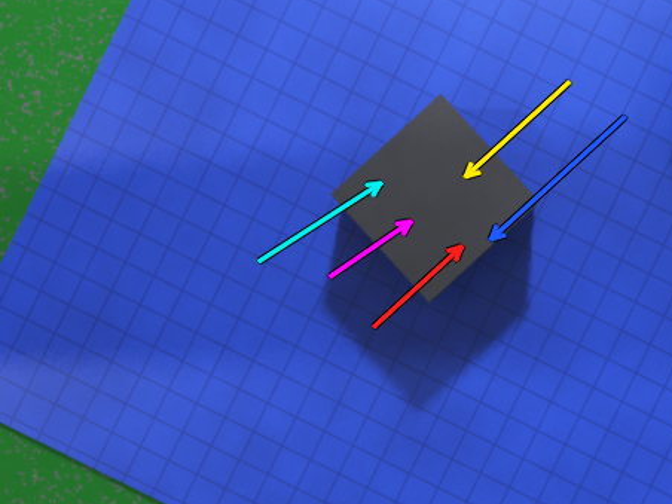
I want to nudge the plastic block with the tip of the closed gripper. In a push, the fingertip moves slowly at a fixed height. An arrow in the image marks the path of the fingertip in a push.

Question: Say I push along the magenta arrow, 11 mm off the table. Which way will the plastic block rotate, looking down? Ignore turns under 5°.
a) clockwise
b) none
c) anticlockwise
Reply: b
